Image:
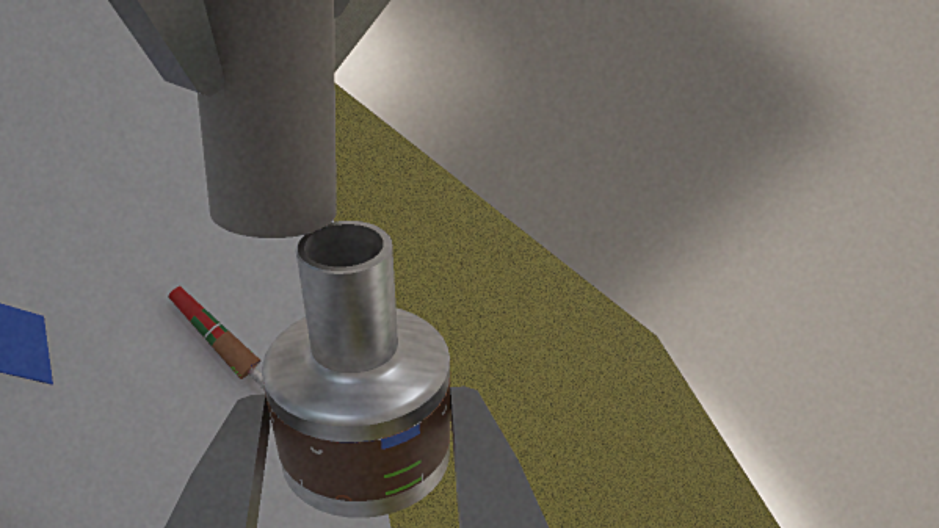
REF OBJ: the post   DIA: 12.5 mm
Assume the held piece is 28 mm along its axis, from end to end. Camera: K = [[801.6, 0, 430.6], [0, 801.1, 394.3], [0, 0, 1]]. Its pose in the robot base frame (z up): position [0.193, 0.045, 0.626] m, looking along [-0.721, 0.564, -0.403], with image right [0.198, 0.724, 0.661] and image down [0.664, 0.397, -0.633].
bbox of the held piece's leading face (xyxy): [210, 191, 336, 239]
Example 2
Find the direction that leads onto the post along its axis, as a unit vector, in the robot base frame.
[0.00, 0.69, -0.73]
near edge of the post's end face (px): (349, 271)
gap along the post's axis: 1 mm
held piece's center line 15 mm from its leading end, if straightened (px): (255, 103)
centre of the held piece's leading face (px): (274, 213)
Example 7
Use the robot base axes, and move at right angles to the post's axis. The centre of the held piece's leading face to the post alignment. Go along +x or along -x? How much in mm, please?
7 mm +x
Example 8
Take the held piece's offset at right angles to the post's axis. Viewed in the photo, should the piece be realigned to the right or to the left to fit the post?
Right
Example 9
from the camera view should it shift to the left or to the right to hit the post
to the right
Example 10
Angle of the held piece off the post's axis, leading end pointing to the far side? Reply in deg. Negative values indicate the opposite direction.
-7
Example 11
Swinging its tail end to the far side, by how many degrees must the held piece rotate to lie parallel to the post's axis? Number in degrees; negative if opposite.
-7
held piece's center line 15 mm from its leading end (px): (267, 98)
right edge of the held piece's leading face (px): (336, 212)
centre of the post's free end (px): (343, 244)
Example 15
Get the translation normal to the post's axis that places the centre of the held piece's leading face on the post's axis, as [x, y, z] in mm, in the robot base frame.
[7.5, 6.1, 5.7]
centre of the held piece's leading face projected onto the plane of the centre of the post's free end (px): (275, 223)
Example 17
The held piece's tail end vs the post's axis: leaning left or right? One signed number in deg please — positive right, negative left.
+6
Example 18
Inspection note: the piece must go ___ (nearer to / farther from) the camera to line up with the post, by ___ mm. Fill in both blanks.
Nearer to, 7 mm
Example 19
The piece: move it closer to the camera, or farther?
Closer
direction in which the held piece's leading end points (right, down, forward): [-0.06, 0.82, 0.57]
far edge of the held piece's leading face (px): (272, 191)
